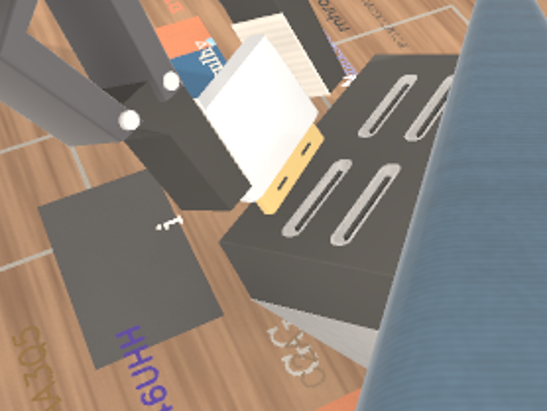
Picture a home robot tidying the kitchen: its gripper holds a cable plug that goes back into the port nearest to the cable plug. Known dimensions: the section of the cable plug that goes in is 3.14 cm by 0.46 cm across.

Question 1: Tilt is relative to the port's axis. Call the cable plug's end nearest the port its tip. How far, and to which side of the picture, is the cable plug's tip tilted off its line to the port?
8° to the right
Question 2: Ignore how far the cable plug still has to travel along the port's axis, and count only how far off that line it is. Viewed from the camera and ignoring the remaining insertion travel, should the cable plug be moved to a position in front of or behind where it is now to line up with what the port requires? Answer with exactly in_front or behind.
in_front
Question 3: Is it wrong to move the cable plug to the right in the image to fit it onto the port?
No
